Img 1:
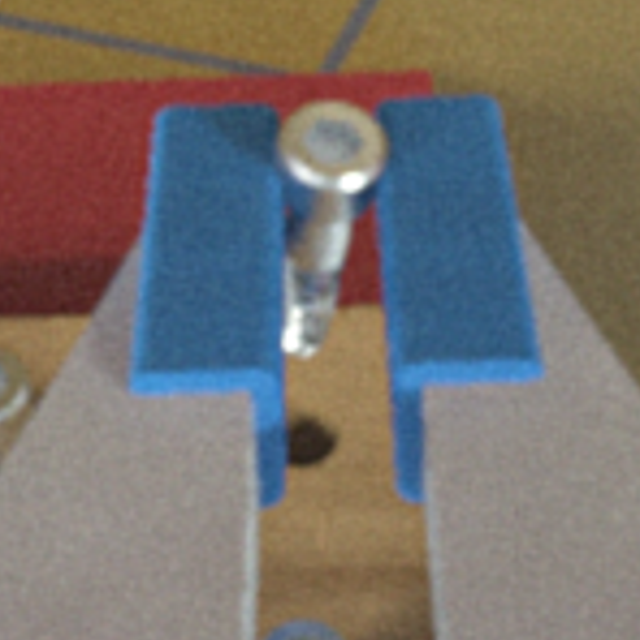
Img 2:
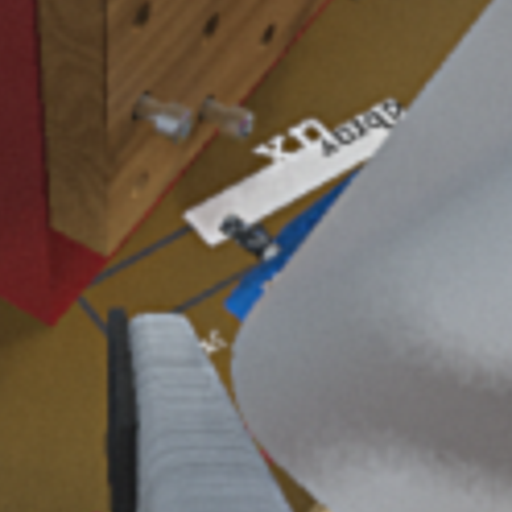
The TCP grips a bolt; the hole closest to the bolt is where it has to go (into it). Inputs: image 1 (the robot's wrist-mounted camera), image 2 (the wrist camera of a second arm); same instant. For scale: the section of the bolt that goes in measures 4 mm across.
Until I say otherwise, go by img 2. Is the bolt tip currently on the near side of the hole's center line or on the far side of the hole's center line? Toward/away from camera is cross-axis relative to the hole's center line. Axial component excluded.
near side
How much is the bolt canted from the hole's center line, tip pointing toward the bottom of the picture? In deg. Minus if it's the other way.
-7
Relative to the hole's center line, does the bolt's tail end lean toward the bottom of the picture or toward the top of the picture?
down
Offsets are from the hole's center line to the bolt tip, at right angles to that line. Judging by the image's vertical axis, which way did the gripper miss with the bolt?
Up
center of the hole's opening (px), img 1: (300, 434)
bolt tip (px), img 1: (296, 330)
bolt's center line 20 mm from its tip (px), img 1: (333, 142)
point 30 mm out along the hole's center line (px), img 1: (285, 188)
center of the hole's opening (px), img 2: (140, 184)
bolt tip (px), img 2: (226, 222)
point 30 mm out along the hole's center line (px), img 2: (286, 262)
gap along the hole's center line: 17.8 mm
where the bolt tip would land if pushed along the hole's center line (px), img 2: (139, 176)
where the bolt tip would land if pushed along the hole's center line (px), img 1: (304, 466)
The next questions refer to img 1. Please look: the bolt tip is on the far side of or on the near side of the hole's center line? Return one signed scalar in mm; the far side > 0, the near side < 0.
-2.5
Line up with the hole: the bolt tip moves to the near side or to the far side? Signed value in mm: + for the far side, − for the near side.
2.5
